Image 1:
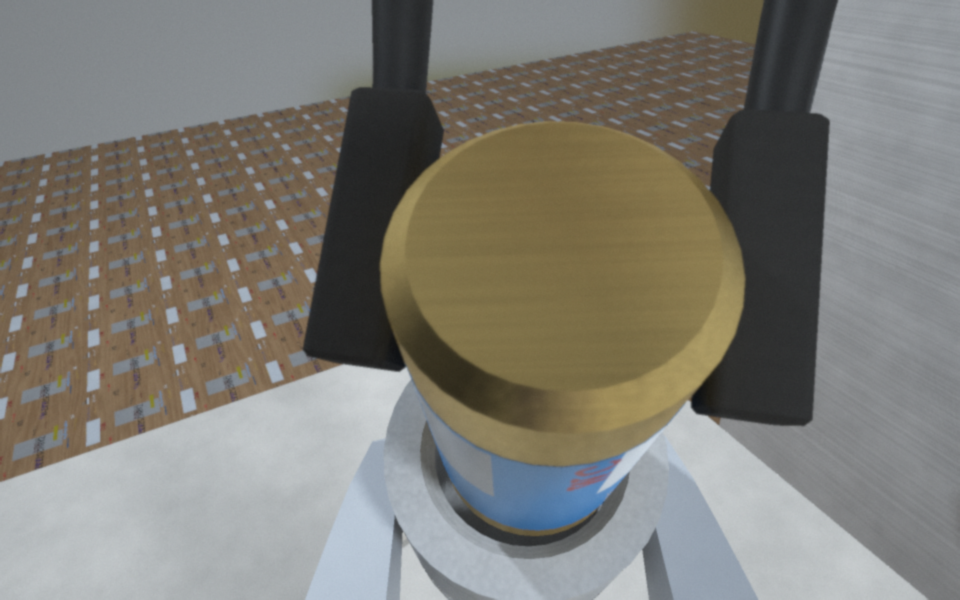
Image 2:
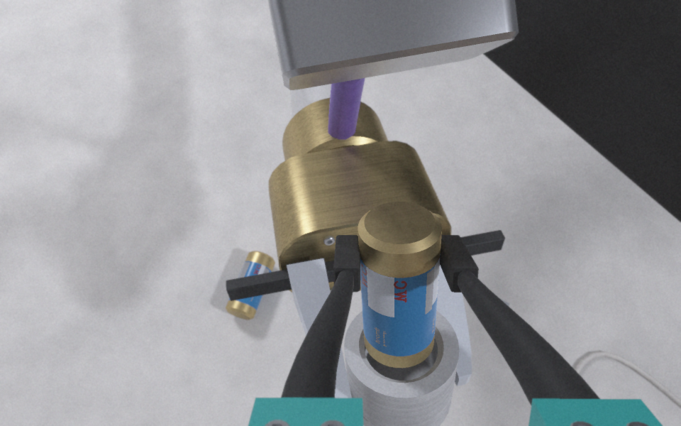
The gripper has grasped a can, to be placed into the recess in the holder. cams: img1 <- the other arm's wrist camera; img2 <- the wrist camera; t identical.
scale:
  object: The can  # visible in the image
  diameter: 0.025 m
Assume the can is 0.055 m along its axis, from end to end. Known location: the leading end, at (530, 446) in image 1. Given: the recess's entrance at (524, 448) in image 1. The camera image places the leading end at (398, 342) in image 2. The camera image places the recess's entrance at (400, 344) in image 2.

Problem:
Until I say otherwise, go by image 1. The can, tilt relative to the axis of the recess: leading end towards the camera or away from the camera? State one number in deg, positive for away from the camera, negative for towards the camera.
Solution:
5
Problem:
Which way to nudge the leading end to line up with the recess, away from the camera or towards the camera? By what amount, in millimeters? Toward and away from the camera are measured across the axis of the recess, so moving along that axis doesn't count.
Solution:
0 mm
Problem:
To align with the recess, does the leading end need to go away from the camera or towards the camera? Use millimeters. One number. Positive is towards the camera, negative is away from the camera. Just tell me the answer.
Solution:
0
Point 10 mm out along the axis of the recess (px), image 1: (527, 422)
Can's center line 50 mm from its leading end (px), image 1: (555, 276)
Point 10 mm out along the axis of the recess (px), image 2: (401, 327)
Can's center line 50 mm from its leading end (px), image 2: (399, 234)
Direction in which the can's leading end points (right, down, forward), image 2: [0.06, 0.81, 0.59]
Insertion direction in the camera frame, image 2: [0.06, 0.75, 0.66]
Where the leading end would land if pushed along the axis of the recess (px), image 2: (398, 344)
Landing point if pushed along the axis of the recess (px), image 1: (529, 449)
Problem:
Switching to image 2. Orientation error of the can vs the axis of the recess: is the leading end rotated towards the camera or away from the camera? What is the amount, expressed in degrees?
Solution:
Towards, 5 degrees
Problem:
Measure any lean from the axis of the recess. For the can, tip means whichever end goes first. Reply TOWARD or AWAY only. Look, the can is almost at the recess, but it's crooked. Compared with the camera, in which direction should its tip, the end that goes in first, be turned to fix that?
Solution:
AWAY
